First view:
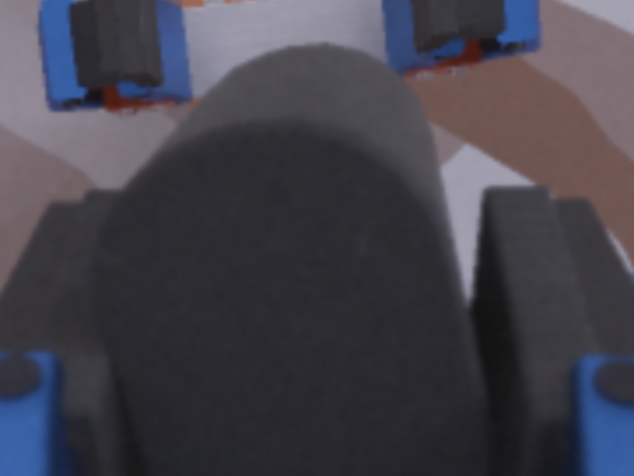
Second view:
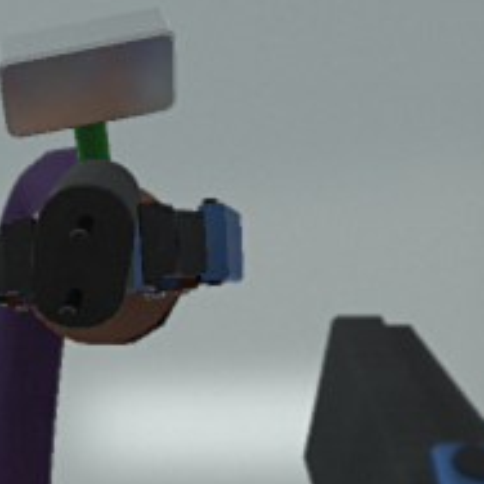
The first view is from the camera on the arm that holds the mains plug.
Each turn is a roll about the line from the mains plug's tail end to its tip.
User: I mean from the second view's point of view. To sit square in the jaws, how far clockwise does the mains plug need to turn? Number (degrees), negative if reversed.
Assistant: -13.7
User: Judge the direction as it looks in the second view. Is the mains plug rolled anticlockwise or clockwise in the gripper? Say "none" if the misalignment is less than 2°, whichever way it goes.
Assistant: Clockwise
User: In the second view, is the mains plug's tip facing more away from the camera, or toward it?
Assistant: Toward
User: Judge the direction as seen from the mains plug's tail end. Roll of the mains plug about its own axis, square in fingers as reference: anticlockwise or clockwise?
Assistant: Anticlockwise
